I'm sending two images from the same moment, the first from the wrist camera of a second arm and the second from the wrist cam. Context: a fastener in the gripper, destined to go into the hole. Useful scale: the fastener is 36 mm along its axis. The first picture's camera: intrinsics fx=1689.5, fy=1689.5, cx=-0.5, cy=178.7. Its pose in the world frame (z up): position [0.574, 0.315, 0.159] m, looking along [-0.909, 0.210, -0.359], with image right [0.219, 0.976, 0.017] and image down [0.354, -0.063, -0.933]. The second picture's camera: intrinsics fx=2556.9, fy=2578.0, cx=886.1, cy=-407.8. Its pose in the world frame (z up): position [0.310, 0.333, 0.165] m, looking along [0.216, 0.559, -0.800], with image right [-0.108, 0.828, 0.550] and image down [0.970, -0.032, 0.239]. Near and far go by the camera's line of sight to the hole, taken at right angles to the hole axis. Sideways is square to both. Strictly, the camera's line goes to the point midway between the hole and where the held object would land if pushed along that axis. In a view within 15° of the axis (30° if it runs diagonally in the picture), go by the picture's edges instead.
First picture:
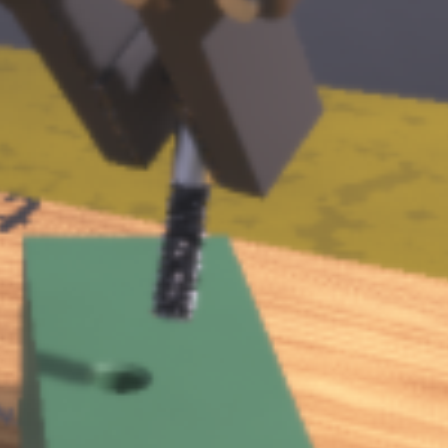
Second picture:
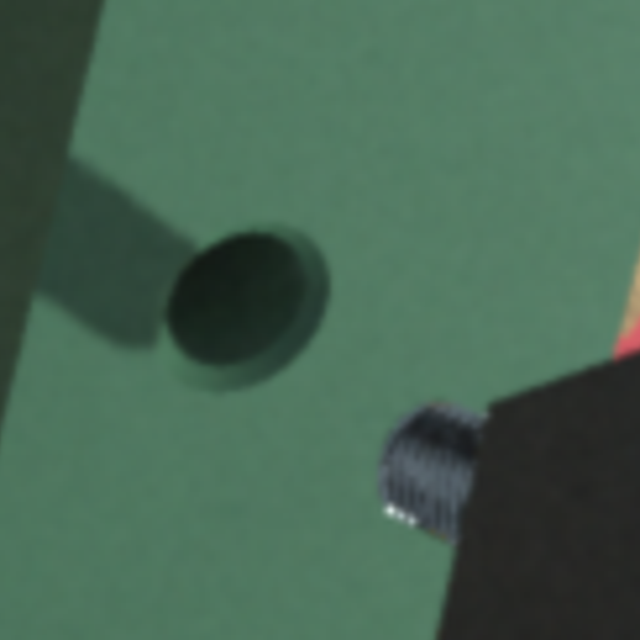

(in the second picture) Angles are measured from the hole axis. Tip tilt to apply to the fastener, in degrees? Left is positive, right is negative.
-14°
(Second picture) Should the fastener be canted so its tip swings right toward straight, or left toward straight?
Right
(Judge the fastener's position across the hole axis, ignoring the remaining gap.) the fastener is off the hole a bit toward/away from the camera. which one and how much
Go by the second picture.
away, 6.5 mm
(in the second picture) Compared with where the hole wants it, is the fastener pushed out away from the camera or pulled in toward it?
Pushed out
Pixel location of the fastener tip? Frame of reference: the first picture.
(171,316)
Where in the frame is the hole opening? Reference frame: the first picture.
(118,377)
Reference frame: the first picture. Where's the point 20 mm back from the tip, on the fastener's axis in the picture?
(193,169)
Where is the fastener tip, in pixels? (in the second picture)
(425,459)
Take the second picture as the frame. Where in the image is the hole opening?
(243,307)
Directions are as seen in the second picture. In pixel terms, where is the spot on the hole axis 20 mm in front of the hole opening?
(399,515)
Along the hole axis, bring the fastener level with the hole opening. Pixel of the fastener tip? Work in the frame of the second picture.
(344,356)
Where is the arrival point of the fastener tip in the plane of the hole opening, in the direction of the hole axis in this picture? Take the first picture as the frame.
(167,386)
